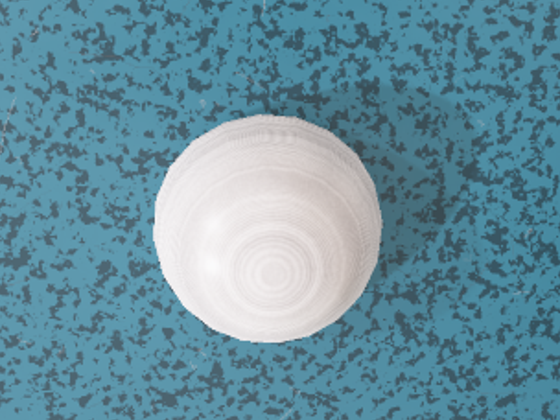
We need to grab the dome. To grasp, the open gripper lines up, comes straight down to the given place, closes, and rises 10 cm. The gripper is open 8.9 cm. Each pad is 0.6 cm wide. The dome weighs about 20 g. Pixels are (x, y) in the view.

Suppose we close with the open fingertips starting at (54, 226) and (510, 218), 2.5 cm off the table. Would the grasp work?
No
